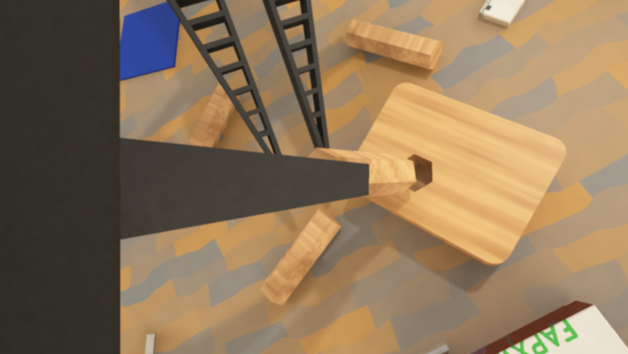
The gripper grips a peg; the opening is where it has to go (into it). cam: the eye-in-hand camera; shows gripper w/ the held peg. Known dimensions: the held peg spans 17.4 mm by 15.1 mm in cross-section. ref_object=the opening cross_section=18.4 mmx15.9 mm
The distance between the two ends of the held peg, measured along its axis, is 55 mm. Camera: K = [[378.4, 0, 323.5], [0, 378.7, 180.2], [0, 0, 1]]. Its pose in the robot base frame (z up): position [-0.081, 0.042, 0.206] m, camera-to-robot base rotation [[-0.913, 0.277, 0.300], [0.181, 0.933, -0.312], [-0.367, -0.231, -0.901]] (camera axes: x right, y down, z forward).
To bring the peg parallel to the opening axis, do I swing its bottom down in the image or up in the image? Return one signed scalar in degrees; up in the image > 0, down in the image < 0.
-12
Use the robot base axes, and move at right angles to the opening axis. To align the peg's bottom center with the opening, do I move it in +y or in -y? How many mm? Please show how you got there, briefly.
Move right ≈ 5.3 mm, along [-0.98, 0.19, 0.00]
Move down in the image ≈ -3.1 mm, along [0.19, 0.98, 0.00]
y: 5.3 × 0.19 + -3.1 × 0.98 = -2.0 mm
Answer: 2.0 mm -y
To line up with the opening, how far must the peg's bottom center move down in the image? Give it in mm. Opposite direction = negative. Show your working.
Bottom at x=399, y=174, opening at x=414, y=172
Gap along the axis ≈ 11.2 mm
Pushed straight in, it lands at x=403, y=180
Its miss has a component of 6.4 px down in the image
Scale that way ≈ 2.08 px/mm
Offset = 6.4 / 2.08 = 3.1 mm
Answer: -3.1
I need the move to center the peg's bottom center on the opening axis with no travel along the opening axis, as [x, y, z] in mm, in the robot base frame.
[-5.8, -2.0, 0.0]
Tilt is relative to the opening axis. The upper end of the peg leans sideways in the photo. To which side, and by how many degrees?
Left, 18°
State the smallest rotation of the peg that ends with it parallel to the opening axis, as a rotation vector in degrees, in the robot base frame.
[8, -20, 0]
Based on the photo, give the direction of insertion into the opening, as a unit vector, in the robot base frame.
[0.00, 0.00, -1.00]
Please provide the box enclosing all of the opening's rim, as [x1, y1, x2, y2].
[397, 154, 432, 191]
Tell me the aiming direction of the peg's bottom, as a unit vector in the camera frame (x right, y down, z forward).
[0.62, -0.01, 0.78]
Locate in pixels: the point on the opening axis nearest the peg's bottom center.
x=410, y=166
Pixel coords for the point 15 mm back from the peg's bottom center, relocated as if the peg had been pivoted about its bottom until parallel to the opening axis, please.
x=392, y=165
